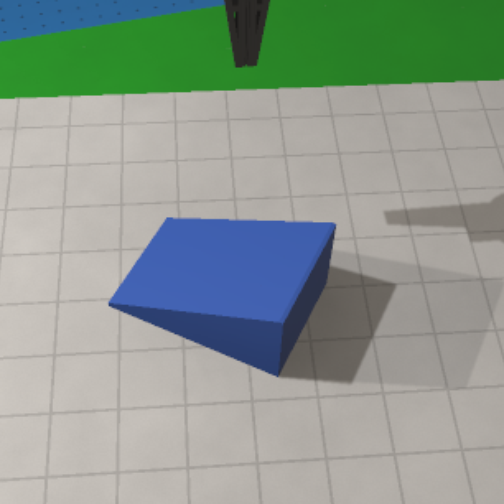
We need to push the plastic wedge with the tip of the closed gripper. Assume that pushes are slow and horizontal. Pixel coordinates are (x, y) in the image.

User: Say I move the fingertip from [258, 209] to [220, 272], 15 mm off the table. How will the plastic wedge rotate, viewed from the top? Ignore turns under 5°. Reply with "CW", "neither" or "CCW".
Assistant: CCW
